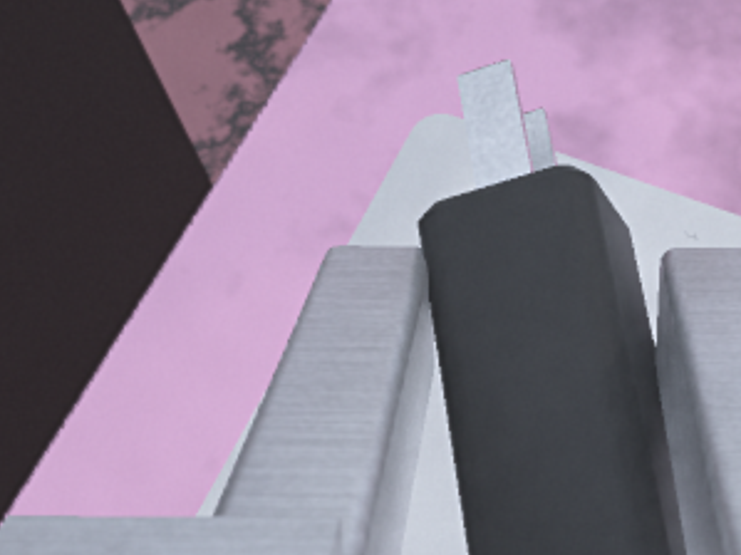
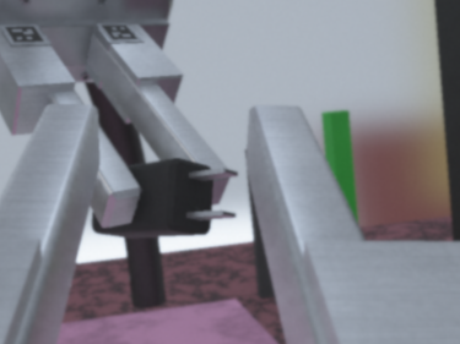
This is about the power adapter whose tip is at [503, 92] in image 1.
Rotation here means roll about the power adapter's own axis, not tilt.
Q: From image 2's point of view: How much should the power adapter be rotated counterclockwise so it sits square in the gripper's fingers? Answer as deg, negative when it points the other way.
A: 18
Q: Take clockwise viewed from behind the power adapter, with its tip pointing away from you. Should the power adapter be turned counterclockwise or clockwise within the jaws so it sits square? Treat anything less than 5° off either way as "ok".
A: Clockwise
